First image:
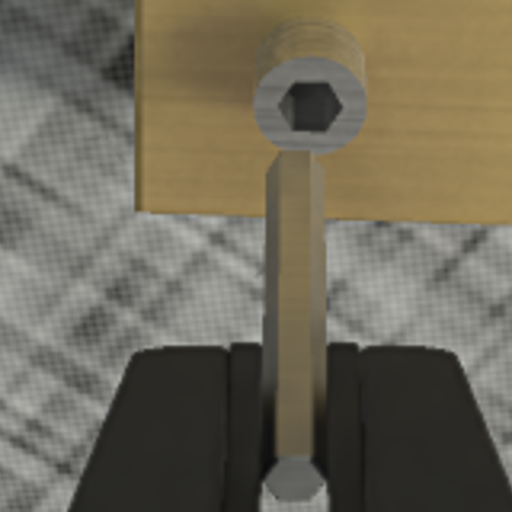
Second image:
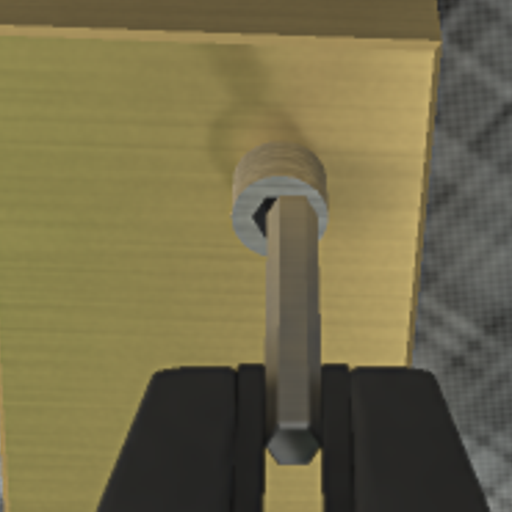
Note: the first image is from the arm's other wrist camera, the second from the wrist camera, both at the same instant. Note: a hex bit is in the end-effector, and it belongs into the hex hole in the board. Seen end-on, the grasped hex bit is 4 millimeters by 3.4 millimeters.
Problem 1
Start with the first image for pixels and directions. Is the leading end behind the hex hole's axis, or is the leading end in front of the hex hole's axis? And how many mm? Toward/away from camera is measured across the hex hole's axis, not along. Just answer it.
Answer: behind, 2.7 mm
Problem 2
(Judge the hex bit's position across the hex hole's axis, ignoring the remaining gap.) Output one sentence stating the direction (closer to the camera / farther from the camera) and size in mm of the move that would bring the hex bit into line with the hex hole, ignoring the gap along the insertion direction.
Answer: Move it 2.7 mm closer to the camera.
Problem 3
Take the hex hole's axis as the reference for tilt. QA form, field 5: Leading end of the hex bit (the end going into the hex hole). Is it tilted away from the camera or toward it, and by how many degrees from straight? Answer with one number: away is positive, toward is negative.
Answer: -3°
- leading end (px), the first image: [295, 169]
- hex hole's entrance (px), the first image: [310, 106]
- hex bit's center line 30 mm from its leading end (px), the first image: [294, 462]
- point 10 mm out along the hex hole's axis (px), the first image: [311, 183]
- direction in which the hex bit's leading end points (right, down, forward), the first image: [0.00, -0.62, 0.78]
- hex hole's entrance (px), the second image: [279, 217]
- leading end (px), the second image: [292, 212]
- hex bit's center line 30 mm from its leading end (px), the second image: [293, 432]
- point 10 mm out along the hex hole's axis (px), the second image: [279, 285]
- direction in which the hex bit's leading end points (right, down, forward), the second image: [0.00, -0.54, 0.84]
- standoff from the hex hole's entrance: 3.7 mm
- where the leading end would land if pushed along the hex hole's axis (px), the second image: [292, 188]
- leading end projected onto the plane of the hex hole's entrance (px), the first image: [295, 141]
